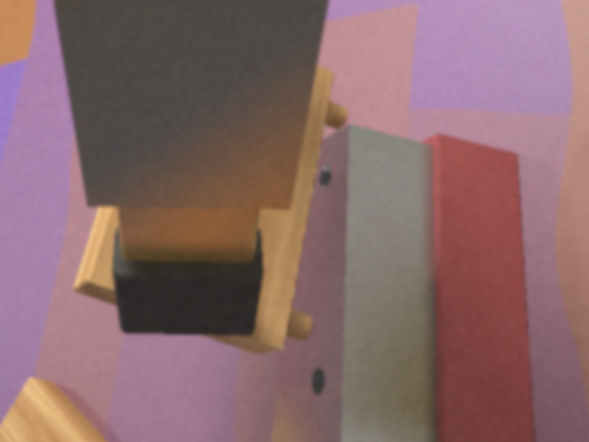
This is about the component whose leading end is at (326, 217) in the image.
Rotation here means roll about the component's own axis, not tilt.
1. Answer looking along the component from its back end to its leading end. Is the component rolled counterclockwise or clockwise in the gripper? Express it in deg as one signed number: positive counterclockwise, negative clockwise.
-17
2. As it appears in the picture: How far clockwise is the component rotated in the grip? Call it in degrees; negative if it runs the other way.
+17
